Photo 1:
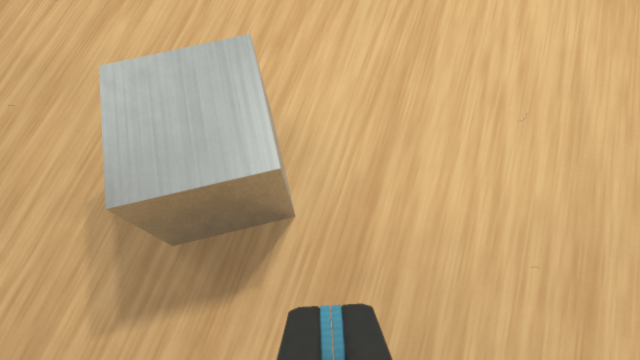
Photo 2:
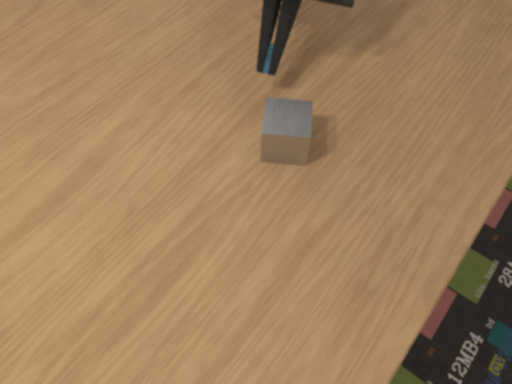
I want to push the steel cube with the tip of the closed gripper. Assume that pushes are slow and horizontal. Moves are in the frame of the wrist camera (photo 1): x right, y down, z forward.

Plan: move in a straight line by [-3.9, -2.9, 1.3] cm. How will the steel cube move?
It slides, and turns clockwise by about 15° (seen from above).

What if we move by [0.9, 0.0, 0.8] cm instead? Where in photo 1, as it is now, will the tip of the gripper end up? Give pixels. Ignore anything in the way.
[366, 299]

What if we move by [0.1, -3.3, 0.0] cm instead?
[336, 164]

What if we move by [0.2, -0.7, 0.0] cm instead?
[337, 278]
